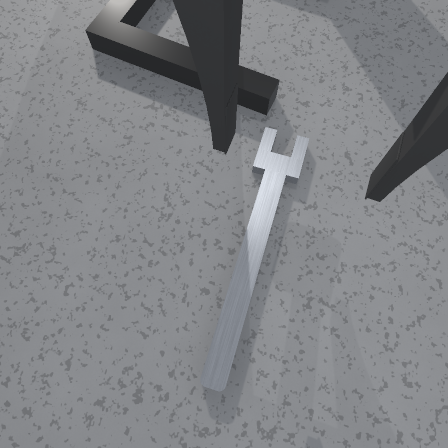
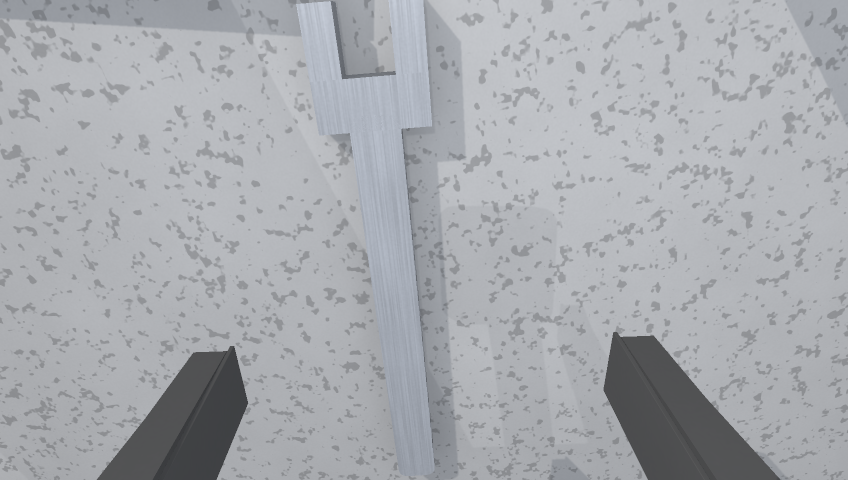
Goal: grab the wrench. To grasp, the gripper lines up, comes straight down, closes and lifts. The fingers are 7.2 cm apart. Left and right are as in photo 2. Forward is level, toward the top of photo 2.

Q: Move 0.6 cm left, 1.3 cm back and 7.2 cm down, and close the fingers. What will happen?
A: It's held firmly, and lifts cleanly.
